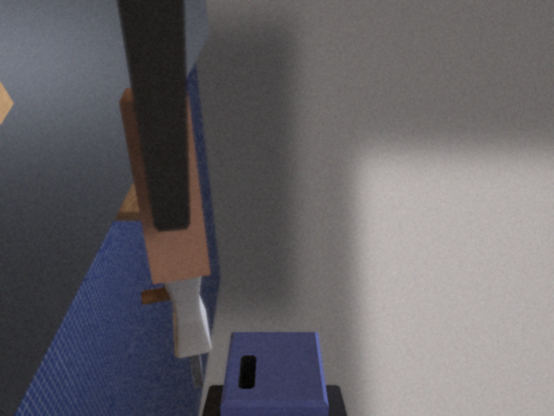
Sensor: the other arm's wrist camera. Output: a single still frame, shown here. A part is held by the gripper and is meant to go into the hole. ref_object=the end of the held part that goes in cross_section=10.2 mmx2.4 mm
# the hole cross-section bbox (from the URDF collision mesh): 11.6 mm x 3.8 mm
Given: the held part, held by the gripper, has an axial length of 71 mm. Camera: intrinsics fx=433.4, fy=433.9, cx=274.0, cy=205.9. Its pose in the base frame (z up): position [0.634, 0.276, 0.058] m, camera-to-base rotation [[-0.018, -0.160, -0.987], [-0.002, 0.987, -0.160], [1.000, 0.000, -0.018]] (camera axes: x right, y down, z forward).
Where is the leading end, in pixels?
(197, 372)

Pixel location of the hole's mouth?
(247, 371)

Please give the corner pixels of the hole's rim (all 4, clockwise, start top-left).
(241, 355), (255, 355), (254, 388), (238, 388)

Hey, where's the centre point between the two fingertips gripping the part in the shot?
(171, 202)

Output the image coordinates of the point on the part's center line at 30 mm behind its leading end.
(182, 273)

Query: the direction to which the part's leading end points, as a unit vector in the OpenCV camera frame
[0.04, 0.91, 0.41]

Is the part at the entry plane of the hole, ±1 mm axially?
Yes

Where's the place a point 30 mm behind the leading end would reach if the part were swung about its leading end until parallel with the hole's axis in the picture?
(189, 270)

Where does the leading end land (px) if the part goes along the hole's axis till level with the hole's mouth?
(197, 374)

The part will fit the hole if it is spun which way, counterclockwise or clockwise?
clockwise

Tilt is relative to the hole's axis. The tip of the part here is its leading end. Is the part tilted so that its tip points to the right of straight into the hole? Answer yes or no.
yes

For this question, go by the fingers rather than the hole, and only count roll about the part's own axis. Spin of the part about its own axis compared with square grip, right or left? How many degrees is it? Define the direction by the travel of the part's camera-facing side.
0°

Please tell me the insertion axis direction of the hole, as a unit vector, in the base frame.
[-0.51, 0.86, -0.01]

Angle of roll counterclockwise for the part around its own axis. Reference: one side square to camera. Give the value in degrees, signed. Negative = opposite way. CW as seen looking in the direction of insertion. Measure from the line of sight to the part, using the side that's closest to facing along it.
-2

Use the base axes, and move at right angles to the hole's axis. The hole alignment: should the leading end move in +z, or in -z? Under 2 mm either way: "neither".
+z

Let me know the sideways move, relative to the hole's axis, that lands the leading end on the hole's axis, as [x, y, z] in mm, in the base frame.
[-1.1, -0.5, 12.7]

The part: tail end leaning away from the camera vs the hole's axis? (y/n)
No

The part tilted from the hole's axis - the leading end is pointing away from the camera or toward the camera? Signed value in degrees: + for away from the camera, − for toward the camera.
2

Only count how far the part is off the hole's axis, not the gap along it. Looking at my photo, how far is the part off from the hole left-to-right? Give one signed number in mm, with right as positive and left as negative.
-12.8 mm
